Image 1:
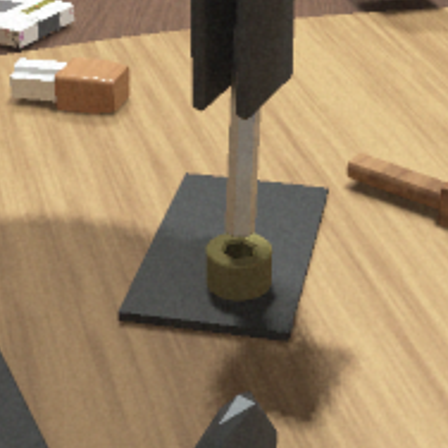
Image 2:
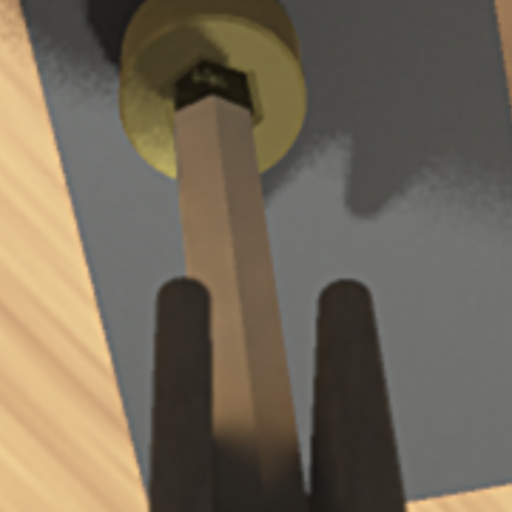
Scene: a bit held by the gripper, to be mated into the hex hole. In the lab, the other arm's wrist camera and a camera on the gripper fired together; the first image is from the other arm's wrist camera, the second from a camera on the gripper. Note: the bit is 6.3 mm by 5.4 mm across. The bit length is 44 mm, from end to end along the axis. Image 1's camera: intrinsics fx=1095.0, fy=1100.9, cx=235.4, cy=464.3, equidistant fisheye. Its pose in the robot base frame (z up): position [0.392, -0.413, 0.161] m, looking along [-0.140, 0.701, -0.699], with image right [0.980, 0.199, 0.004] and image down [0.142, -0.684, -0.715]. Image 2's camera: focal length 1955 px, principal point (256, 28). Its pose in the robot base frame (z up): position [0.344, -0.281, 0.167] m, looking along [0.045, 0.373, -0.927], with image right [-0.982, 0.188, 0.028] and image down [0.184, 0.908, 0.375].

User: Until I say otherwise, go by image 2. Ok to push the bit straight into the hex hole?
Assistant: No. Swing the bit's back end 4 deg to the left and 16 deg nearer to the camera, pivoting on its tip. Roll it 13 deg anticlockwise, as seen from its back end. Then slide it straight in.
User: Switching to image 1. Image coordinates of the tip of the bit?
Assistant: (239, 233)
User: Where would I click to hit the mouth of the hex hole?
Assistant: (239, 248)
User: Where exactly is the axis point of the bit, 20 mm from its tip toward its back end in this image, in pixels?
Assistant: (244, 139)
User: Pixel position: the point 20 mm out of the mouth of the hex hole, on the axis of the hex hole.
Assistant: (239, 164)
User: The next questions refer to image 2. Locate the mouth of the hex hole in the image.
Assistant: (212, 103)
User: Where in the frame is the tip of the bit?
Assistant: (211, 125)
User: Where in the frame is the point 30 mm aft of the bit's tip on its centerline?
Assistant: (251, 449)
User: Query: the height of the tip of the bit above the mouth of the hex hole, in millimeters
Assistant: 3.6 mm
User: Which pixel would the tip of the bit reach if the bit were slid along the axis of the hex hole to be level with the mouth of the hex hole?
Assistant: (210, 104)
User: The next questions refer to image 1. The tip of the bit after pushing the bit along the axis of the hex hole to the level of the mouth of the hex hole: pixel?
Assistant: (239, 248)
